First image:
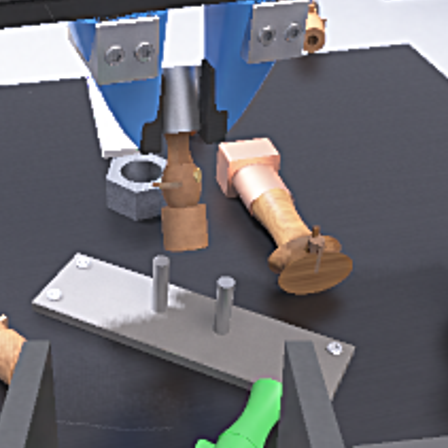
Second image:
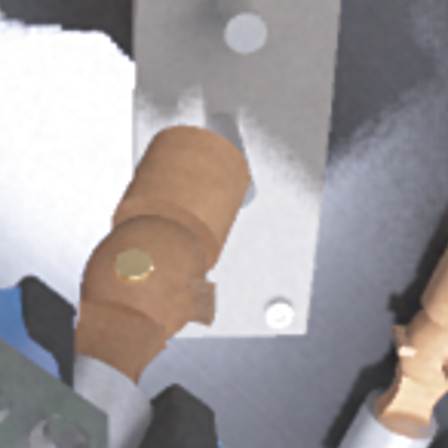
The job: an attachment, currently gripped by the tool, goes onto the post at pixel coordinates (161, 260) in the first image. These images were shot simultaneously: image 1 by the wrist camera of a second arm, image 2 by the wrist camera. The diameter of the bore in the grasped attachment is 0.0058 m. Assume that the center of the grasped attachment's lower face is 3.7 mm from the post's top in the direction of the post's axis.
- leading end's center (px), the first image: [186, 247]
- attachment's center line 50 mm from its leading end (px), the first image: [173, 86]
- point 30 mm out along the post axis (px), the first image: [163, 181]
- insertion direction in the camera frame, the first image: [-0.03, 0.74, 0.68]
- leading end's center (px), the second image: [199, 165]
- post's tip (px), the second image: [236, 192]
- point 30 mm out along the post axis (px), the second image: [267, 322]
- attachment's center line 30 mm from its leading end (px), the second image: [111, 346]
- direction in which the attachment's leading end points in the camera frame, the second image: [0.39, -0.67, 0.63]
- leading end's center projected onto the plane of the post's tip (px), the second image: [196, 152]
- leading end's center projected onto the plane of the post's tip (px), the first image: [185, 256]

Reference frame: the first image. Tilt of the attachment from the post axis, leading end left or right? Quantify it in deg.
right, 7°

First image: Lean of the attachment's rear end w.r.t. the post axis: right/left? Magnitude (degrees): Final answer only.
left, 7°

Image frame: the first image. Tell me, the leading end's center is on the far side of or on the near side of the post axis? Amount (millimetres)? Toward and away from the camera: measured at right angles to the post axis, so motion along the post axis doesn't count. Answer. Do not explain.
far side, 3 mm

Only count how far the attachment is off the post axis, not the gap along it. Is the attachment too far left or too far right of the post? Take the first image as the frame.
right

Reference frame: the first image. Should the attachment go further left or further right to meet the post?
left

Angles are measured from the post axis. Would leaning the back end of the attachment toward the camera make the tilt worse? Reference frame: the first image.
No

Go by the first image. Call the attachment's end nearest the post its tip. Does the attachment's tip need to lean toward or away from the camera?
It needs to lean away from the camera.
